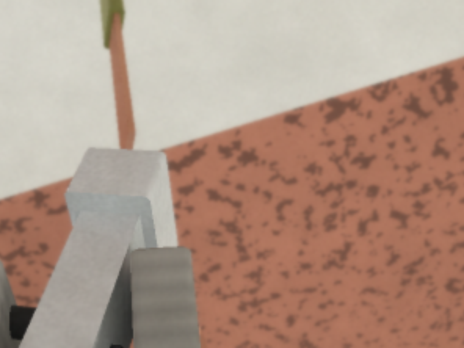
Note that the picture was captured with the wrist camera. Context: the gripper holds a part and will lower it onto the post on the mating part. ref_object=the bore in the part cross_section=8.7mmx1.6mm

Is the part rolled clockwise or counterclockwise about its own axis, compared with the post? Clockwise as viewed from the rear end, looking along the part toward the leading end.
counterclockwise
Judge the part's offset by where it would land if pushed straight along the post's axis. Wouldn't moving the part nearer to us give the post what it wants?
No
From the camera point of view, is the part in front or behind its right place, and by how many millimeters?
In front, 10.5 mm
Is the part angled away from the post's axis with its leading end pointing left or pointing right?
right
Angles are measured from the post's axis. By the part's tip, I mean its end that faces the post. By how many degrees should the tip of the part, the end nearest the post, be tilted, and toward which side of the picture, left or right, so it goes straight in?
19° to the left
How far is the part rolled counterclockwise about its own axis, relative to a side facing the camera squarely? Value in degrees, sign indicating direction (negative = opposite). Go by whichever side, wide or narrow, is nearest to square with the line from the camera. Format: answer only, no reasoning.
23
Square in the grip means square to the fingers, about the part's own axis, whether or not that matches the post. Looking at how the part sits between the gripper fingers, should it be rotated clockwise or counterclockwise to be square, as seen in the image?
Clockwise
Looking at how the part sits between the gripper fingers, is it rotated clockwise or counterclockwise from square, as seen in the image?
Counterclockwise
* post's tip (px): [128, 151]
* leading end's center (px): [134, 198]
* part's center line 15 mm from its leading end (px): [106, 274]
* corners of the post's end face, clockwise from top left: [128, 132], [135, 132], [128, 169], [121, 169]
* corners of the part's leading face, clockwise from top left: [85, 145], [166, 149], [178, 247], [107, 241]
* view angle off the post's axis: 37°
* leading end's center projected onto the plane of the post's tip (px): [123, 103]
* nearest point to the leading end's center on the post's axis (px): [140, 249]
